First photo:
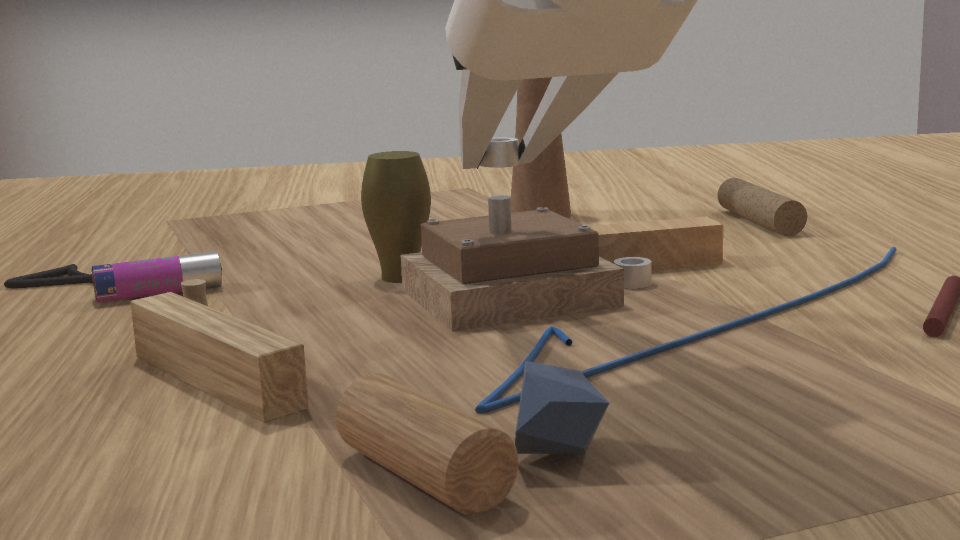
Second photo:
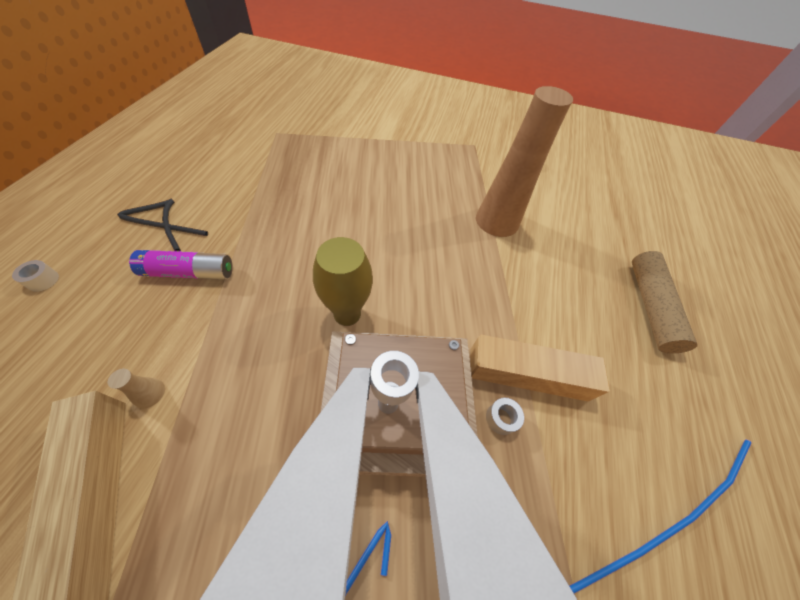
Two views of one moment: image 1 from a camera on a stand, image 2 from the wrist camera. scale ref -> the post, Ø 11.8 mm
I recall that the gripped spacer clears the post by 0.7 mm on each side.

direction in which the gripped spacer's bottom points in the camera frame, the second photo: [-0.10, 0.56, 0.82]
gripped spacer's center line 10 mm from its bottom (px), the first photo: (498, 145)
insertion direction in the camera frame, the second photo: [-0.06, 0.53, 0.84]
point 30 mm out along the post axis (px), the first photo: (497, 140)
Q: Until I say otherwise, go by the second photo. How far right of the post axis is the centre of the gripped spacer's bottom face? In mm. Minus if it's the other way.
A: 0
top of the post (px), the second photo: (390, 393)
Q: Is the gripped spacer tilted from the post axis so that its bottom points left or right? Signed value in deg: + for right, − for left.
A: -2.0
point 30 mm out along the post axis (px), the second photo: (393, 374)
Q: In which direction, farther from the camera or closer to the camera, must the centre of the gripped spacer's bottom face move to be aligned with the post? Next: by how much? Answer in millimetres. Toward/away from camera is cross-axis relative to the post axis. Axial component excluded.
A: 0 mm
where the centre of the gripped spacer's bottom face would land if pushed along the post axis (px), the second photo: (390, 393)
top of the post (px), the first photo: (499, 197)
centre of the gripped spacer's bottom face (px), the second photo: (392, 383)
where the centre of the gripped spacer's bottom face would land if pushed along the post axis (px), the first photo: (499, 197)
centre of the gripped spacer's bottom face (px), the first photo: (498, 165)
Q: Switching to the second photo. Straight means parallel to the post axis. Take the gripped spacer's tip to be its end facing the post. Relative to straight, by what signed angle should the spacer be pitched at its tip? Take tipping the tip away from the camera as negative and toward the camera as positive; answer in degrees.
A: -2.3°
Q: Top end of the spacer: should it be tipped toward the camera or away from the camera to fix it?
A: toward
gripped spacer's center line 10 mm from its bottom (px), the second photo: (394, 375)
